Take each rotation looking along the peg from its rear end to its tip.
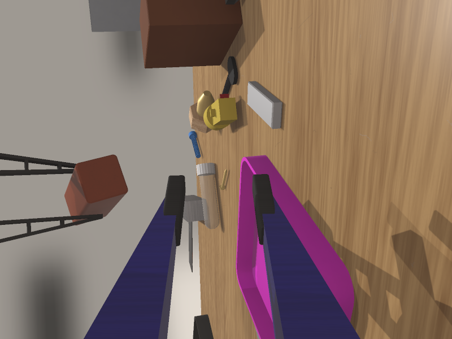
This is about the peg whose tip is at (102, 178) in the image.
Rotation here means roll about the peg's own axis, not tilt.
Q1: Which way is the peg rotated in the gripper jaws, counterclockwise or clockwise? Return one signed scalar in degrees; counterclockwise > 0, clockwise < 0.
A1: -13
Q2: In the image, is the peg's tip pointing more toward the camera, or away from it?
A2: toward
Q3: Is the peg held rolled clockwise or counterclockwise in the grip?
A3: clockwise
